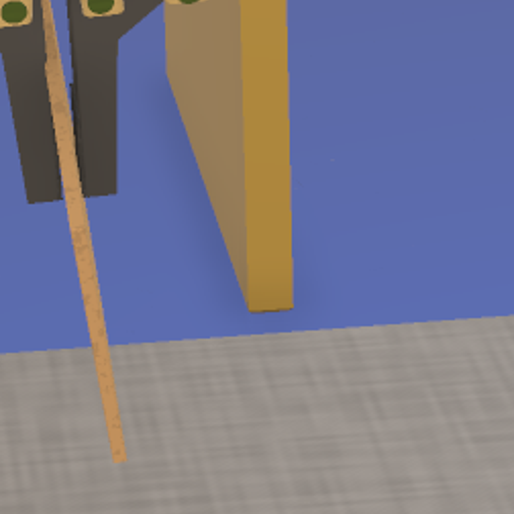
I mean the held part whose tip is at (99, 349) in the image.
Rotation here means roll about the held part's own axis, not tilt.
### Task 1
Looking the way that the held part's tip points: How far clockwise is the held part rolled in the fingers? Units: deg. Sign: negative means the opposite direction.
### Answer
4
